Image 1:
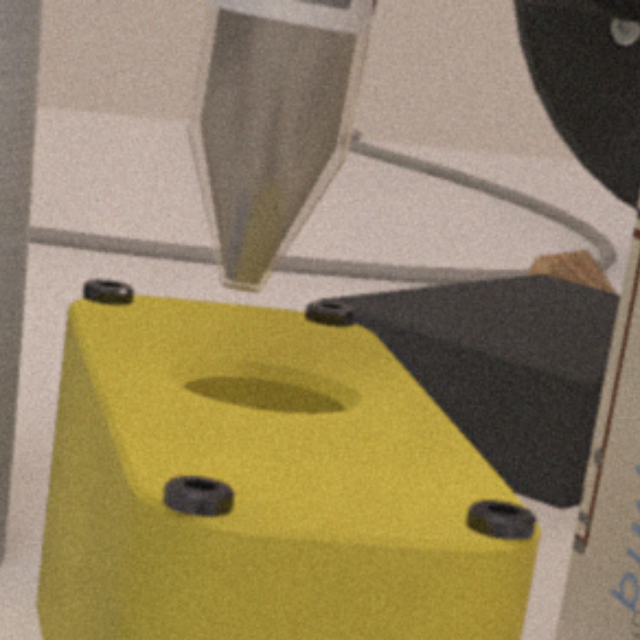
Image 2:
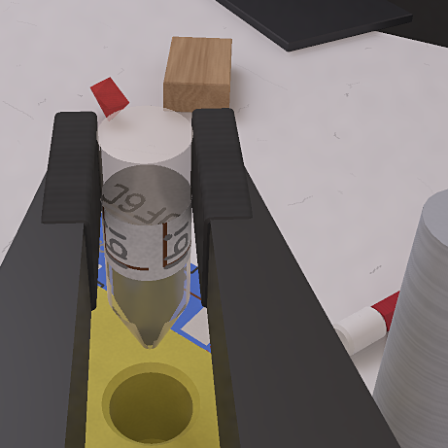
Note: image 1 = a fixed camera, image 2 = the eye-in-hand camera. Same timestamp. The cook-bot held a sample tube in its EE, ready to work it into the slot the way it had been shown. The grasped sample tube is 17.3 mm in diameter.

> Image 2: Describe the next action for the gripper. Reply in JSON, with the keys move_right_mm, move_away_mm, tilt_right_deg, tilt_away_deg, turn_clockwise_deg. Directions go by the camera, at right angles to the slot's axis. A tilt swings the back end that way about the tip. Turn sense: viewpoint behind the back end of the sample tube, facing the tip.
{"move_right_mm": 0.0, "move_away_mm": -6.6, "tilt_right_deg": 0, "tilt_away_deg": 4, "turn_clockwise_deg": 0}

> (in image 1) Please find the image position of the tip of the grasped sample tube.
(240, 287)

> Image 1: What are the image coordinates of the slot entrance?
(265, 385)

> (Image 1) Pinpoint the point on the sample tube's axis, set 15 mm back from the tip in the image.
(265, 148)

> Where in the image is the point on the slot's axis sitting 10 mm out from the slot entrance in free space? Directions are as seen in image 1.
(278, 298)

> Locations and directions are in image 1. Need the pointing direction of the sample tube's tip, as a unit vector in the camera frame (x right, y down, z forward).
[-0.18, 0.94, 0.29]

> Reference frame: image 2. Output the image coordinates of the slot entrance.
(150, 401)

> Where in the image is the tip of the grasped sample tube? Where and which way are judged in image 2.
(149, 341)

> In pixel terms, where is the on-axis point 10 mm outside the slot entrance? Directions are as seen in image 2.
(150, 370)

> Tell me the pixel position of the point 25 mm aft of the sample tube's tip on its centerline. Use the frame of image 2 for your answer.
(147, 260)

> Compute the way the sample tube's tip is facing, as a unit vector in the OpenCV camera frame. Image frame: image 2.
[0.02, 0.83, 0.56]

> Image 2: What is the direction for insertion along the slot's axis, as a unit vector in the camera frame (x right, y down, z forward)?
[0.01, 0.86, 0.51]

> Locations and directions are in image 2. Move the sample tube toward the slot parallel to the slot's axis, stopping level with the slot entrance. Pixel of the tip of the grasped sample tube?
(150, 377)

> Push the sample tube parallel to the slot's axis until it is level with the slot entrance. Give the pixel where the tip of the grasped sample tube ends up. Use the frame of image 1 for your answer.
(226, 391)

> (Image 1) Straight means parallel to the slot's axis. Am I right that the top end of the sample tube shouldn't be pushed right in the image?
Yes
